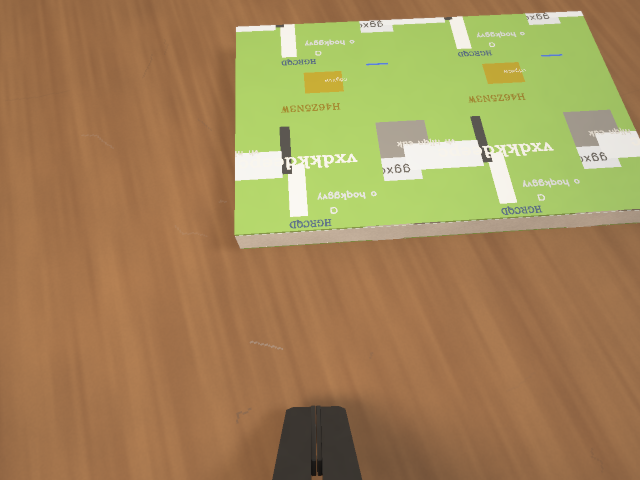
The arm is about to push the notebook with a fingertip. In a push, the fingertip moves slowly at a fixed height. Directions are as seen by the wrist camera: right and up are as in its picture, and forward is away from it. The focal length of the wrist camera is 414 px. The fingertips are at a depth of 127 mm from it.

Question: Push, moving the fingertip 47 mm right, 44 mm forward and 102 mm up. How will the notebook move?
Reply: It slides along with almost no turn.
